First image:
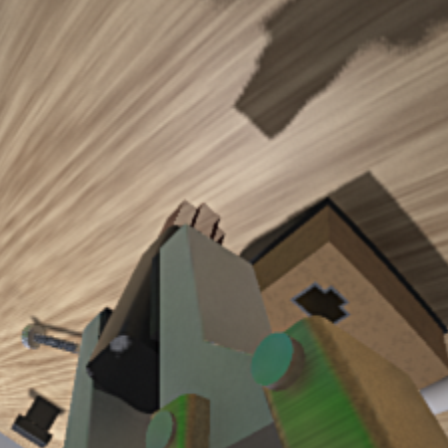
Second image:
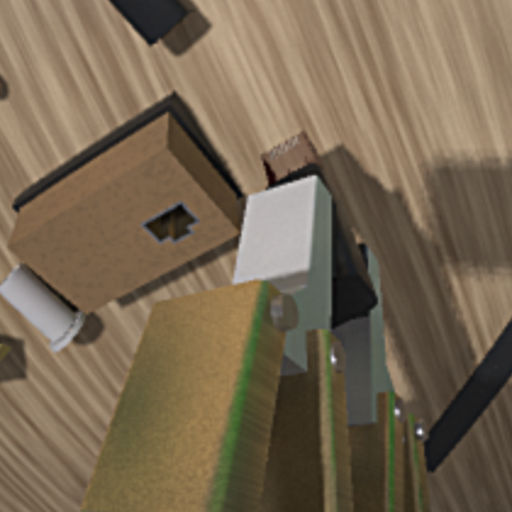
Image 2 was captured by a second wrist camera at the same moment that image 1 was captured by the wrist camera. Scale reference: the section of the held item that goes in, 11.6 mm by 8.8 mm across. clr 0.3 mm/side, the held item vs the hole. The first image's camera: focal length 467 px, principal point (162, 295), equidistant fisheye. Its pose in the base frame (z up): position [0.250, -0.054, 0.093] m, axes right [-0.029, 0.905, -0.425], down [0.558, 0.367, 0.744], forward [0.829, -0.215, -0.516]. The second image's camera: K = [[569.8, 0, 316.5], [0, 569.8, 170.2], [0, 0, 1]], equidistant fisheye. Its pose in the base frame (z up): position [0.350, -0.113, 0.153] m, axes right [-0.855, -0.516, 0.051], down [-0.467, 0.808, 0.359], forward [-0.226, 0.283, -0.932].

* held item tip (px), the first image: (196, 224)
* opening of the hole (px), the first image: (320, 307)
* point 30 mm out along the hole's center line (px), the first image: (316, 403)
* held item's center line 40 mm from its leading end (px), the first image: (149, 348)
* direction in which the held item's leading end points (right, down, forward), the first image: [0.24, -0.59, 0.77]
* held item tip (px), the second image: (289, 151)
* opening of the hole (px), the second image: (170, 223)
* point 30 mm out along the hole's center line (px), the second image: (169, 310)
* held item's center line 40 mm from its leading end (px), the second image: (327, 277)
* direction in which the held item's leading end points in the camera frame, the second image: [-0.22, -0.61, 0.76]
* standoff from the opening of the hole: 3.1 mm
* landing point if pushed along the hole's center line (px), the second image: (287, 144)
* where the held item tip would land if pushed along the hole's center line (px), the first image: (199, 217)
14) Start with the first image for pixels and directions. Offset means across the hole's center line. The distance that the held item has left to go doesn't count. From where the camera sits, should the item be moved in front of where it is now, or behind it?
behind
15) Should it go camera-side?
No.
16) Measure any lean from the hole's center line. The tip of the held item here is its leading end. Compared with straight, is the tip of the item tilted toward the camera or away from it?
The tip is tilted 2.9° away from the camera.
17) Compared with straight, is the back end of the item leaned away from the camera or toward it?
Toward the camera
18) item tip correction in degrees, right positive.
1.9
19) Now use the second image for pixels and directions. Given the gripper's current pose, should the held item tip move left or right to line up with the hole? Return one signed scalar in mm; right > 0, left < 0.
-31.3
